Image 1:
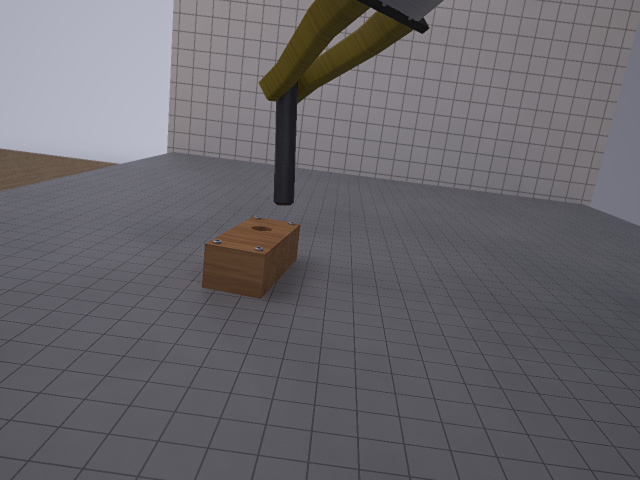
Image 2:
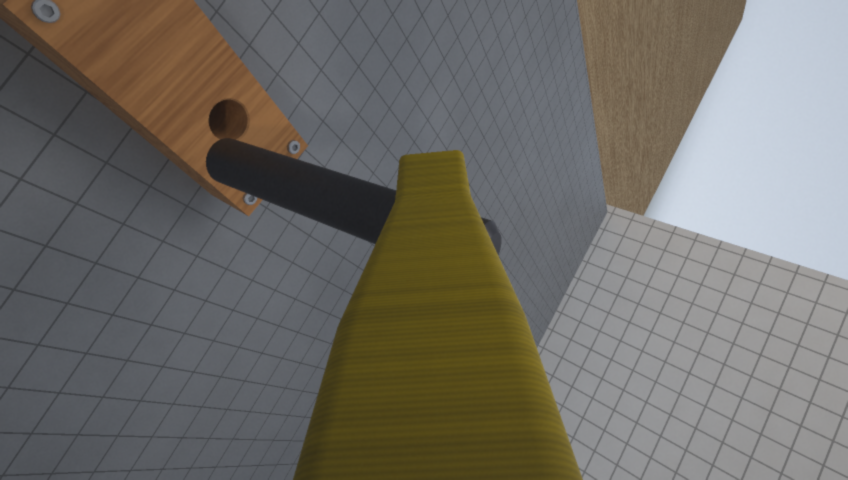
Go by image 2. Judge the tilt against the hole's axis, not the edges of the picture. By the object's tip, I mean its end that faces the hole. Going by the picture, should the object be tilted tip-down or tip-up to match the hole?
tip-up

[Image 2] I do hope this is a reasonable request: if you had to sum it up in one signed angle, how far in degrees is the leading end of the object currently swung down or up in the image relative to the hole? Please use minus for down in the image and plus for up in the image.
-3.8°

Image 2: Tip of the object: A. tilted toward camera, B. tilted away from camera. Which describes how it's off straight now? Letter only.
A

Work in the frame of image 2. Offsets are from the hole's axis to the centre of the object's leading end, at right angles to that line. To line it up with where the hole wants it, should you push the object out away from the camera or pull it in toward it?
Push out

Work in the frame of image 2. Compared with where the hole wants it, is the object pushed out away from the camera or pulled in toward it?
Pulled in

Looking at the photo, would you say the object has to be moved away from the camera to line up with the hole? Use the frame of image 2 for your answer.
Yes

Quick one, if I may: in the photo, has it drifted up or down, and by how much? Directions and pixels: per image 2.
Down, 12 mm

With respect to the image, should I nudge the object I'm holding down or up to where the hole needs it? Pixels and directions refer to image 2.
up

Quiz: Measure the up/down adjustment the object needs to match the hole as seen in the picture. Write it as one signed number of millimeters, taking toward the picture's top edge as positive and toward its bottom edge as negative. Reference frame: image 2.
+12 mm
